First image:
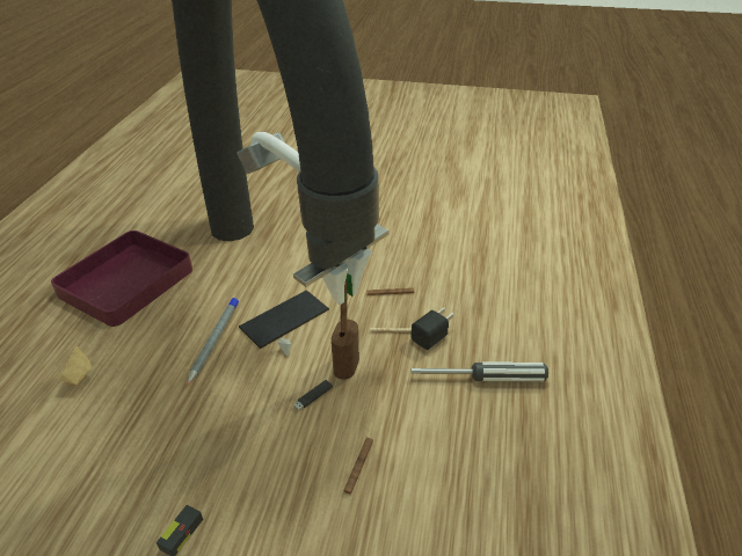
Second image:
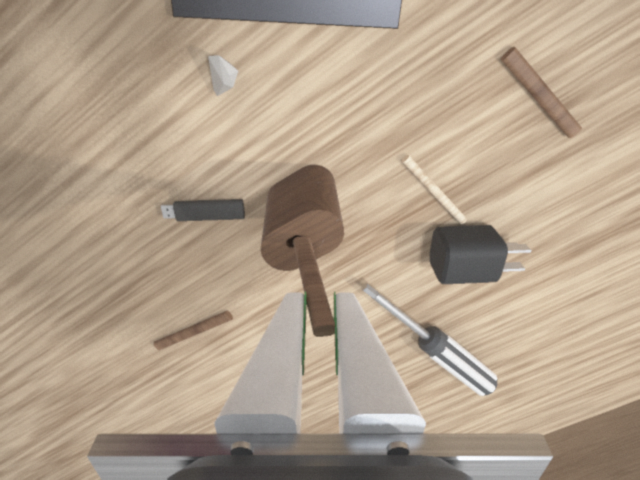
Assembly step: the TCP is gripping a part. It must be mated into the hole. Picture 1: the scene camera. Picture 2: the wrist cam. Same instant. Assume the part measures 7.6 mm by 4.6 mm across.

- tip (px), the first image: (343, 330)
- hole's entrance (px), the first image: (342, 334)
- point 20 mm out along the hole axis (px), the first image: (341, 319)
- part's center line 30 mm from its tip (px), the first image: (343, 306)
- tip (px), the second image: (301, 241)
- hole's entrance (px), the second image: (294, 241)
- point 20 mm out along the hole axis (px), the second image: (293, 269)
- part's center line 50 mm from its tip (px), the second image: (320, 314)
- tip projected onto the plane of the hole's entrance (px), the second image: (301, 239)
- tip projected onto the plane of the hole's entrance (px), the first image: (343, 331)

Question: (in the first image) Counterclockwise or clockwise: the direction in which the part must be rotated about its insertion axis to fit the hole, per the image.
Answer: counterclockwise

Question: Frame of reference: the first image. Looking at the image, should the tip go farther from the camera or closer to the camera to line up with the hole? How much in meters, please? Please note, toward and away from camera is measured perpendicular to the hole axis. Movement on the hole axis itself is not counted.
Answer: closer, 0.0032 m

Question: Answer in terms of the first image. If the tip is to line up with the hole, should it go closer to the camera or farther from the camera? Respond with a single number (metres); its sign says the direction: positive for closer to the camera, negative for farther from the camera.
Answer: 0.0032

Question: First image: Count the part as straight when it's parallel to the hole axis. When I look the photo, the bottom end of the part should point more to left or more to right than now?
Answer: right

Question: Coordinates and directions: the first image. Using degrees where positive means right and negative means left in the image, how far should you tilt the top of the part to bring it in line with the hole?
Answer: -2°

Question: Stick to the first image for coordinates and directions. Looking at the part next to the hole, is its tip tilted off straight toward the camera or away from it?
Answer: Its tip is tilted off toward the camera.

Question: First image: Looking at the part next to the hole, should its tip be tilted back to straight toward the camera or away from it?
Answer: Its tip should be tilted back away from the camera.
